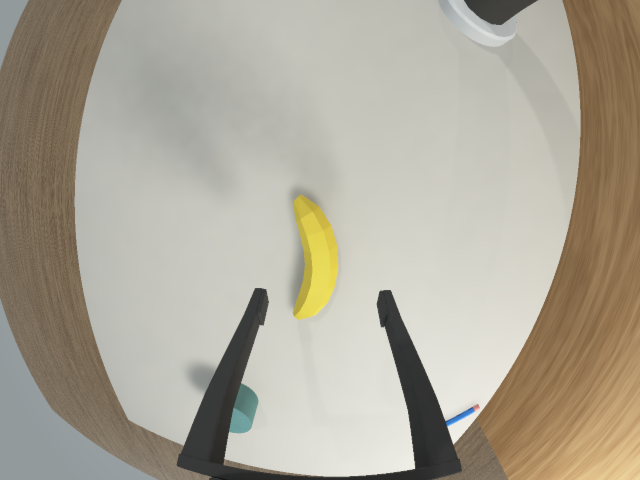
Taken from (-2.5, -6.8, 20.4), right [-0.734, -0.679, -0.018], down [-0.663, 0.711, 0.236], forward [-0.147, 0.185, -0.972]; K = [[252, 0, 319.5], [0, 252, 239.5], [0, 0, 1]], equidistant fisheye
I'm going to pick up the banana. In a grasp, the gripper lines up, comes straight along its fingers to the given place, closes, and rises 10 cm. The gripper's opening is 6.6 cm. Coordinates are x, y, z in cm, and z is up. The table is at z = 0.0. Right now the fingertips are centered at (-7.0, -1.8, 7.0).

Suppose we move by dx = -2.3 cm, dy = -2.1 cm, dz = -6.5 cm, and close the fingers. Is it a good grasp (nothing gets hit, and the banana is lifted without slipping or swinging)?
No

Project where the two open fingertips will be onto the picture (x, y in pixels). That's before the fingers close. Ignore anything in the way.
(321, 261) and (398, 262)

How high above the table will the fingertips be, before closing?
0.5 cm

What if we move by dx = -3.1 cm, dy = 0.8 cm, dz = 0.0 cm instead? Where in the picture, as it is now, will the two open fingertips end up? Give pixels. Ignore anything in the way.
(297, 333) and (398, 332)

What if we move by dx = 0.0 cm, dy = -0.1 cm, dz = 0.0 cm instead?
(269, 293) and (379, 295)

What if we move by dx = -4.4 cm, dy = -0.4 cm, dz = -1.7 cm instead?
(326, 320) and (416, 318)
